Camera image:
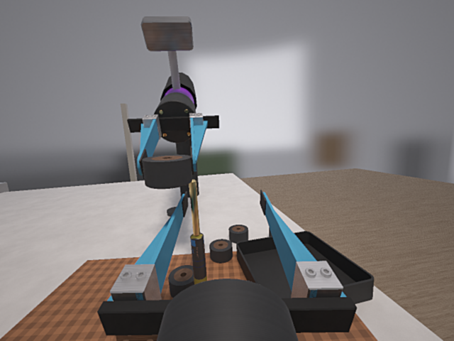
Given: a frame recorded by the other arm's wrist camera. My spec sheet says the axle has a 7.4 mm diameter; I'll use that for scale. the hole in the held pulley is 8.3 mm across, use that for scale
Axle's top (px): [192, 179]
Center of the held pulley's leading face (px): [169, 182]
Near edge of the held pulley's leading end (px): [168, 189]
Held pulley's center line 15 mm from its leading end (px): [168, 165]
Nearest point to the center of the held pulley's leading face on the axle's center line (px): [192, 176]
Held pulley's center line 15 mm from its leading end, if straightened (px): [167, 165]
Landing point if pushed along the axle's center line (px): [169, 186]
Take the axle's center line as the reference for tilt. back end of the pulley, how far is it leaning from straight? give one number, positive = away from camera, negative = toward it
-4°
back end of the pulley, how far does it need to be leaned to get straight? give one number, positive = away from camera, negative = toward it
+4°
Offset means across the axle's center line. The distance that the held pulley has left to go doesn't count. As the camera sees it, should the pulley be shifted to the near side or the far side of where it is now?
the far side
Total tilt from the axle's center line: 4°
